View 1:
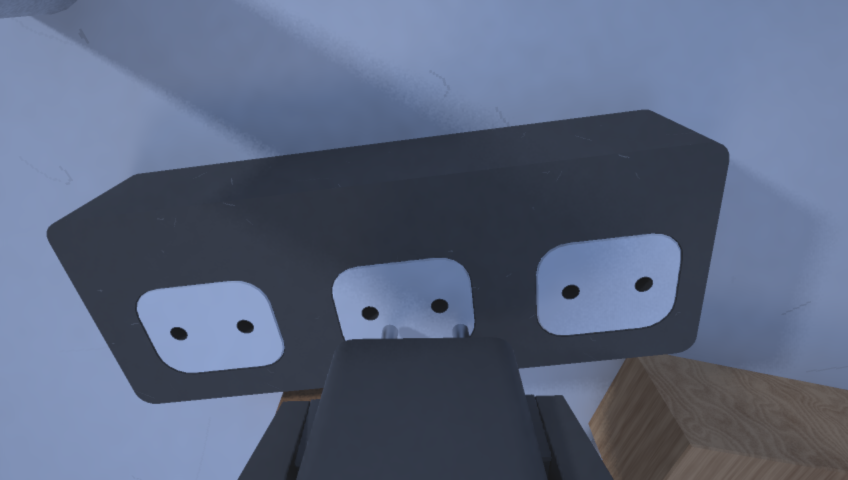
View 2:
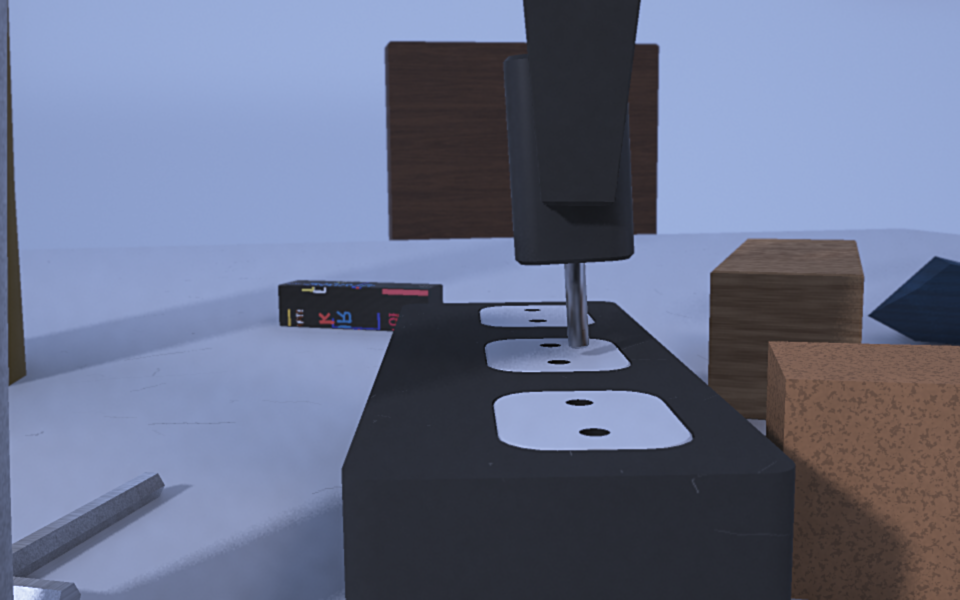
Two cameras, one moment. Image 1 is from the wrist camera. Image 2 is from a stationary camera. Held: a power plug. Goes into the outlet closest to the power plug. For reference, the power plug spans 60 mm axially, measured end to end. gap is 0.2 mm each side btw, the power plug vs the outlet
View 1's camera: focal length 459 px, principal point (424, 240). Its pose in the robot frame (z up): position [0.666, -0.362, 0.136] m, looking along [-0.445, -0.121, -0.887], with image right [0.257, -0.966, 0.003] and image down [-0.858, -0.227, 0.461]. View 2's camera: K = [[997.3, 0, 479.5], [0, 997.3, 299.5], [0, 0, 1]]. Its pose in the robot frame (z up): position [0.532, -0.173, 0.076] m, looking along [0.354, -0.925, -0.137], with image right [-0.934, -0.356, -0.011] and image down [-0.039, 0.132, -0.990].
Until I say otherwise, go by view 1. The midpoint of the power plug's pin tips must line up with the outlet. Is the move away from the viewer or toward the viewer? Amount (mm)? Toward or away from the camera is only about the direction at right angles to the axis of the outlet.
4.9 mm toward

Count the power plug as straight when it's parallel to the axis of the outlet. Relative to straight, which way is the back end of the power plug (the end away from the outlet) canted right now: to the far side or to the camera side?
Camera side

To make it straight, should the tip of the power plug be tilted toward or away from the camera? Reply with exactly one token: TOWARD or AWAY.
TOWARD

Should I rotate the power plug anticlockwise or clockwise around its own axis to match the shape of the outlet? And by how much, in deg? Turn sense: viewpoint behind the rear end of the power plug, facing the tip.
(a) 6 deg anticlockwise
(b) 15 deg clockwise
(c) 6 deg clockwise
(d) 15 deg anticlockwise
a

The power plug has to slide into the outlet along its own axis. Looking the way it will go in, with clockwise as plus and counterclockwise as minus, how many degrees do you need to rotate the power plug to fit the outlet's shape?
-6°

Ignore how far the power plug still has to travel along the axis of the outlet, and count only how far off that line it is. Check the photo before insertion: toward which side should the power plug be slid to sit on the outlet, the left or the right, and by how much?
The left, 5.7 mm
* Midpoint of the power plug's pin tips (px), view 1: (425, 329)
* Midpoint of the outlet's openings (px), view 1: (404, 309)
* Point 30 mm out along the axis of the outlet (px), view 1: (399, 394)
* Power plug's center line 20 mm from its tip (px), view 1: (424, 381)
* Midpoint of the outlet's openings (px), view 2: (554, 353)
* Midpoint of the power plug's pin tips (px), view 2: (578, 338)
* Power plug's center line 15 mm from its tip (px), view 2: (574, 271)
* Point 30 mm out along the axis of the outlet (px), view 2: (554, 214)
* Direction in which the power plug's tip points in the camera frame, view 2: [0.06, 0.99, 0.15]
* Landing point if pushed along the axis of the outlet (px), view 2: (577, 348)
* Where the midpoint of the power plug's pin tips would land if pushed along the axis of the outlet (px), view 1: (425, 324)

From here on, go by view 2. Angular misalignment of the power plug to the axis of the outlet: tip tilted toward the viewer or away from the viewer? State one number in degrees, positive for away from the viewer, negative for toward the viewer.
1
